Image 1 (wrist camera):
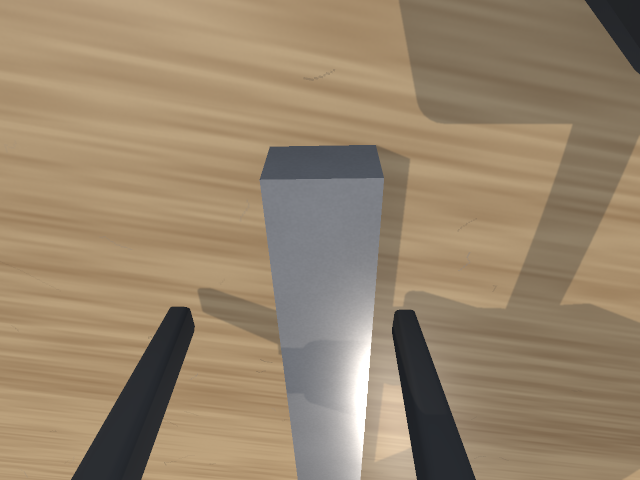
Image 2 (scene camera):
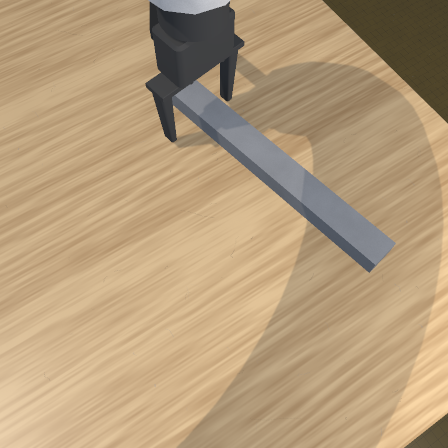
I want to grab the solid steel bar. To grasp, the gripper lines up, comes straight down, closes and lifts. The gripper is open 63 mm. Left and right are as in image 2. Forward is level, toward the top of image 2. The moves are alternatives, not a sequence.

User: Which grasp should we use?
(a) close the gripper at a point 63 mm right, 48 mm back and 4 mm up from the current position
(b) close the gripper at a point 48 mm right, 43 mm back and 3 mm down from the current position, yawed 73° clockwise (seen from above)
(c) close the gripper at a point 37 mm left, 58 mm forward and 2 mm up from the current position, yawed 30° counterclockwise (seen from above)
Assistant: (a)

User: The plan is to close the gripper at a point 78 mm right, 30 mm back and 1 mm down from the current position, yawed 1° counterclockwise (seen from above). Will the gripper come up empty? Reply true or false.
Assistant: true

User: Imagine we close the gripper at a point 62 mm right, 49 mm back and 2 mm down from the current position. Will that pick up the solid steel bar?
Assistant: Yes

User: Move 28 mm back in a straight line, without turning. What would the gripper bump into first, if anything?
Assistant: The solid steel bar

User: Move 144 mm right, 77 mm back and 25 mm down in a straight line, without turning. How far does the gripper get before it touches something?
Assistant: About 67 mm

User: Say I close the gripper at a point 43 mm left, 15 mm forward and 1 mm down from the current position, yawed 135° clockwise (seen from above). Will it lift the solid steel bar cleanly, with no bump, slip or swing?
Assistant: No

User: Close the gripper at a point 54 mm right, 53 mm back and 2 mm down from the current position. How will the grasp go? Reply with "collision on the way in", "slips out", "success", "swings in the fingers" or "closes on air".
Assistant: success

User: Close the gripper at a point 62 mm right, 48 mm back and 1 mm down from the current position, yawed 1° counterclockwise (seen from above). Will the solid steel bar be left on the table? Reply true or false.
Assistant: false
